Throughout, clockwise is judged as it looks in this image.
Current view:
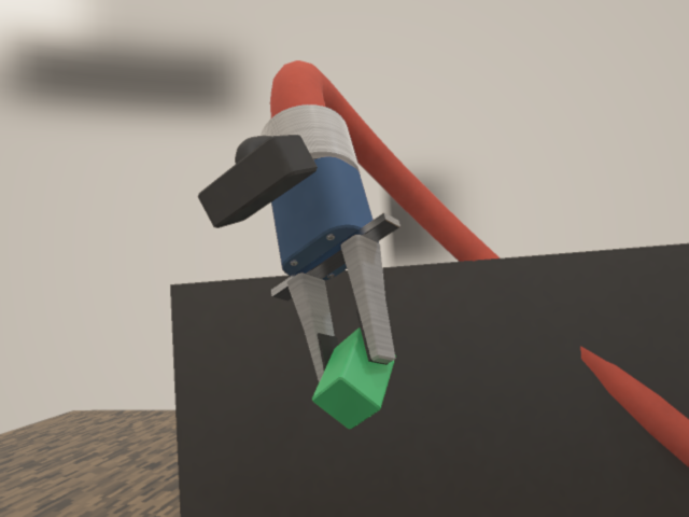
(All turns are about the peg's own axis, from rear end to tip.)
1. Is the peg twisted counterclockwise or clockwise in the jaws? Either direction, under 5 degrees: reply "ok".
counterclockwise

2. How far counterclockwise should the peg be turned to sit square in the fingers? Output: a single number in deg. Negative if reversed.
-10.4
